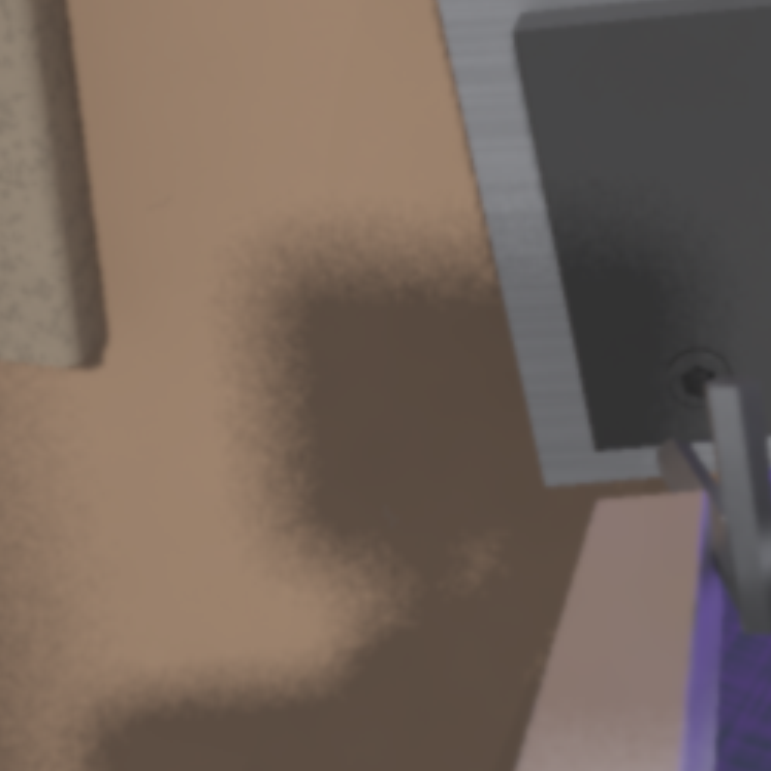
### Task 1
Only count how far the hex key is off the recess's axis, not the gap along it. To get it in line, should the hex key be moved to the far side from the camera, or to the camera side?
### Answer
To the far side from the camera, 9.0 mm.
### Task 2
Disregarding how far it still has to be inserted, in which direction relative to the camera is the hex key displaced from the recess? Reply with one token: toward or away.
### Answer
toward
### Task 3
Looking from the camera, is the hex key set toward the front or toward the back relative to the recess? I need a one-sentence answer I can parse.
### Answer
It is set toward the front.
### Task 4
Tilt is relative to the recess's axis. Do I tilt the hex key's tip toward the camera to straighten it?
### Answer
Yes.
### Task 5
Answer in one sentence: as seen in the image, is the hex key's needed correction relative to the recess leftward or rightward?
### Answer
Its needed correction is rightward.
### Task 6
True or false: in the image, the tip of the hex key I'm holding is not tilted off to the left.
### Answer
False
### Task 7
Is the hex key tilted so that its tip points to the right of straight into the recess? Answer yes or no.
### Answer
no
